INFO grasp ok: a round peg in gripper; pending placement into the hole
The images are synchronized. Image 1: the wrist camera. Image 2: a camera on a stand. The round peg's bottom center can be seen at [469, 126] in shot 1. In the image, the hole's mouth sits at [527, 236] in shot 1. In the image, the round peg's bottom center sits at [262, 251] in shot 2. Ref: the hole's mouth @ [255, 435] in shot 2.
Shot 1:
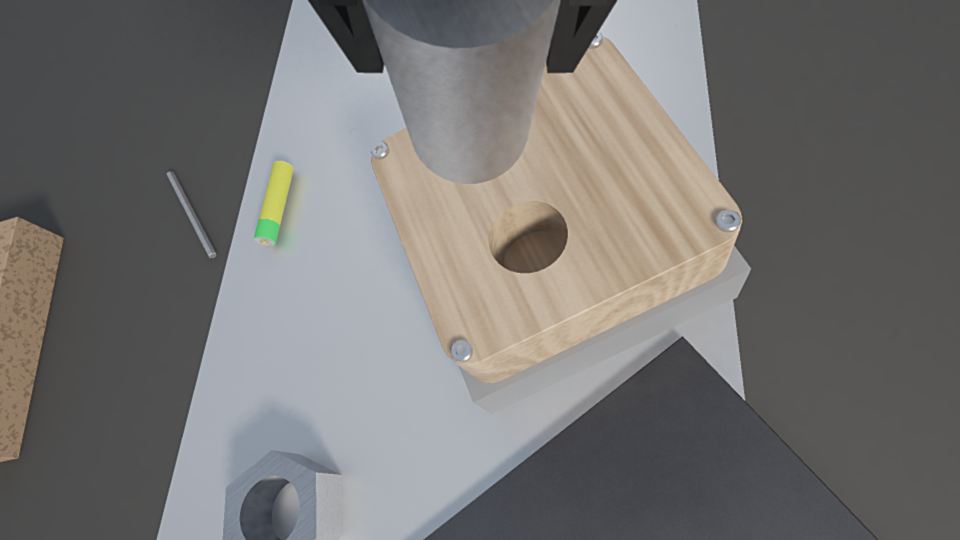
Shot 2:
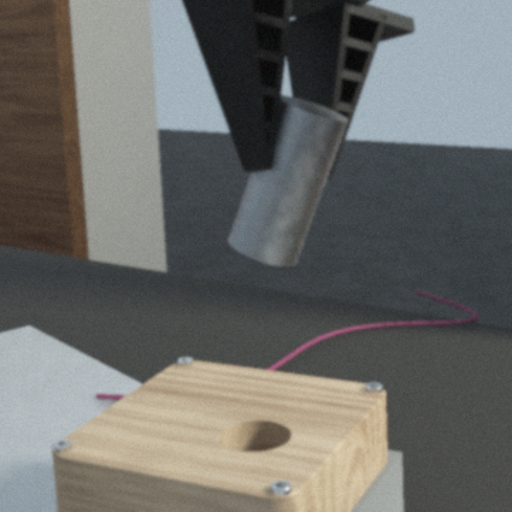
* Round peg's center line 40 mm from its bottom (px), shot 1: [463, 10]
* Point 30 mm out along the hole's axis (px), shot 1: [508, 189]
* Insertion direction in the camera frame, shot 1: [0.25, 0.38, 0.89]
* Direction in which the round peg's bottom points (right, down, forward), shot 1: [0.00, 0.13, 0.99]
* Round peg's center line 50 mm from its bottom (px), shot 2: [310, 115]
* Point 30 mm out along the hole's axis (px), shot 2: [251, 356]
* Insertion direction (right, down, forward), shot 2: [0.05, 0.98, 0.18]
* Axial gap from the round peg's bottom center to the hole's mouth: 70.2 mm
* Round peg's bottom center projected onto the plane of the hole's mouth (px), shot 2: [271, 442]
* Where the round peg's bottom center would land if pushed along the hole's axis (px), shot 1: [528, 260]
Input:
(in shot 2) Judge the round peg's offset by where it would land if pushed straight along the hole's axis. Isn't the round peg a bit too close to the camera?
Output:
Yes
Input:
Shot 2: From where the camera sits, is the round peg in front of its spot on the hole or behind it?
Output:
in front
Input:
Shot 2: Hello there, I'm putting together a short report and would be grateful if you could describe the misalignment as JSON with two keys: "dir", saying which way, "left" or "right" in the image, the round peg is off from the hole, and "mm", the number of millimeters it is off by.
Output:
{"dir": "right", "mm": 5.5}
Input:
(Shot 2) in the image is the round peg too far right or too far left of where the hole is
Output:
too far right
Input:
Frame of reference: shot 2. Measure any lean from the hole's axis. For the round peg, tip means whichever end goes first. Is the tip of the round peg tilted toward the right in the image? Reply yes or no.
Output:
no
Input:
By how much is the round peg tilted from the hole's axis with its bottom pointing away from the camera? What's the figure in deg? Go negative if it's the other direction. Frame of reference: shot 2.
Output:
+3
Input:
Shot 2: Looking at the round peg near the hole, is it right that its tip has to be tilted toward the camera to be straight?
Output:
Yes
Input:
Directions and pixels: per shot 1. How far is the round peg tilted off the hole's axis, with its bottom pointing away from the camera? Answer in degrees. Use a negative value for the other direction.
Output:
+20
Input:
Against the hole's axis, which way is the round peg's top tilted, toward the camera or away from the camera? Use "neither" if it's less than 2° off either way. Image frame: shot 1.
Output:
Toward
